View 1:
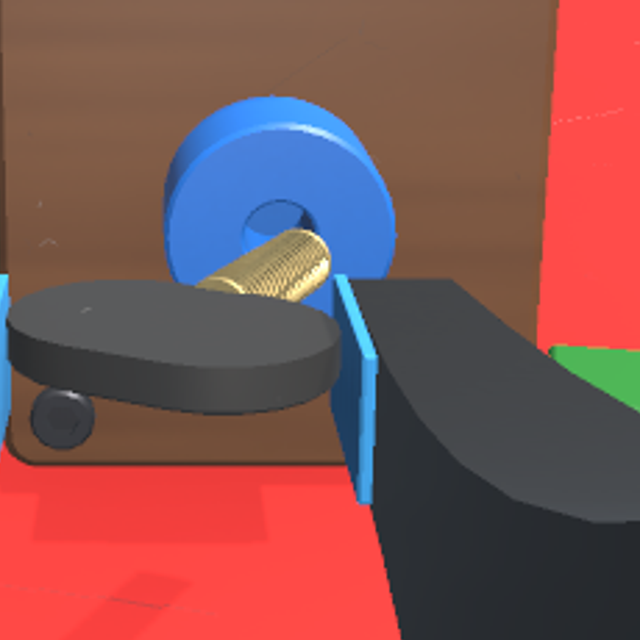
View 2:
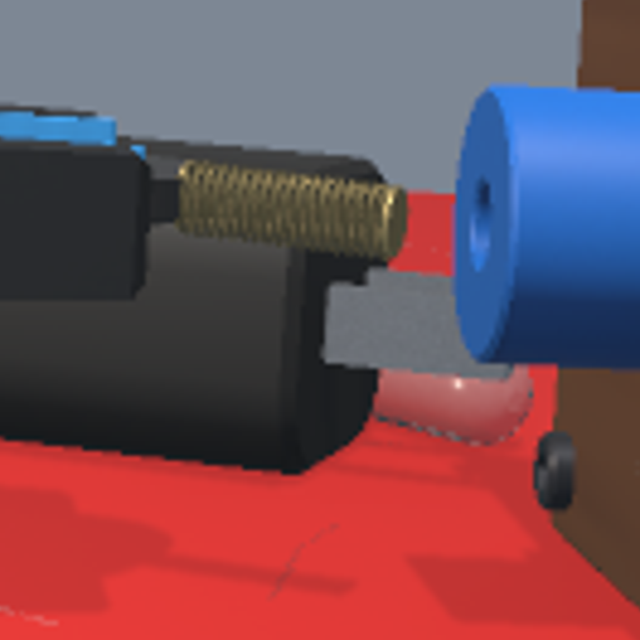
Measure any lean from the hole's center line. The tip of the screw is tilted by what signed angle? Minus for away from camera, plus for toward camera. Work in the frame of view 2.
+26.7°

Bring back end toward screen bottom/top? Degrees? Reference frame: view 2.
Toward screen bottom, 3.8°

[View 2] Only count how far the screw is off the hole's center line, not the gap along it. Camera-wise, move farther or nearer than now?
Farther

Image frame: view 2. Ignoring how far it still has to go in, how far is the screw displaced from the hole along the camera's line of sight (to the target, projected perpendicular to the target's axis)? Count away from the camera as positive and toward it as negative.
-1.2 mm

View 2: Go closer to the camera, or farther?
Farther.
